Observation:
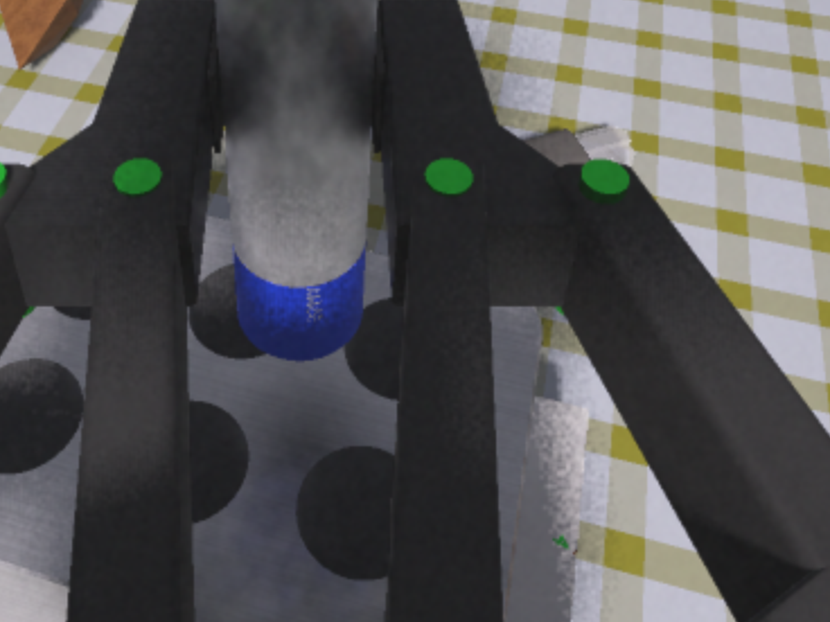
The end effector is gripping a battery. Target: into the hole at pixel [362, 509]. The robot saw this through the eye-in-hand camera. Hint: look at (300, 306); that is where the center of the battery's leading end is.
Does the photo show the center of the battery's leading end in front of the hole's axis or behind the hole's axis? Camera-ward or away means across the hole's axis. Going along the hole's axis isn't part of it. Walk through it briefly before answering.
Lower end at (300, 306), hole at (362, 509)
Gap along the axis ≈ 18.3 mm
Pushed straight in, it lands at (302, 376)
Its miss has a component of 132.9 px away from the viewer
Scale that way ≈ 6.48 px/mm
Offset = 132.9 / 6.48 = 20.5 mm
Final answer: Behind
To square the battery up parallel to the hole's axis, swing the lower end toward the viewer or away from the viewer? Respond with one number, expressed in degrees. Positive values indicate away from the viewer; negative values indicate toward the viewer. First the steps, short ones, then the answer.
If it were straight, the battery would be seen about 35° from end-on
It's seen about 36° from end-on
Its tail end leans 36 - 35 = 1° away from the viewer, so its lower end points toward the viewer
Final answer: 1
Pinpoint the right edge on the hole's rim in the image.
(428, 509)
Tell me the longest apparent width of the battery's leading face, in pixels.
125
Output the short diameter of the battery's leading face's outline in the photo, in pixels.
106
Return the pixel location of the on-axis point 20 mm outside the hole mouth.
(364, 436)
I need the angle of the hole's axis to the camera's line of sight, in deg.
25
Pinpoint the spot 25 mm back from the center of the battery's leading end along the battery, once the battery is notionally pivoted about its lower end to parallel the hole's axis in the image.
(296, 193)
